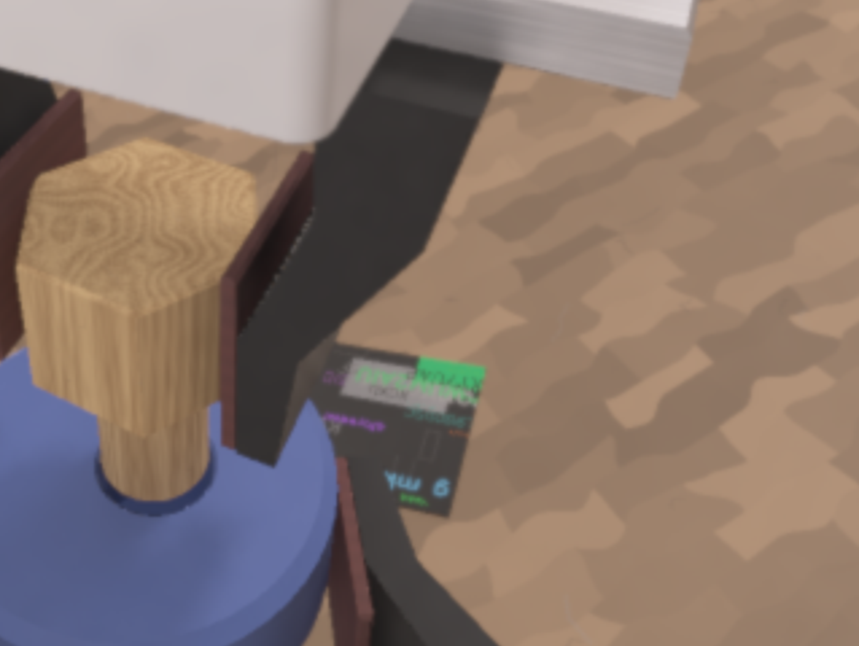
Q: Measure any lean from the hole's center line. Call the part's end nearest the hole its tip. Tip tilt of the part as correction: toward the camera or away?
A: As correction, the tip should be tilted 2° toward the camera.
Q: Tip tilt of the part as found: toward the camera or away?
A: As found, the tip is tilted 2° away from the camera.
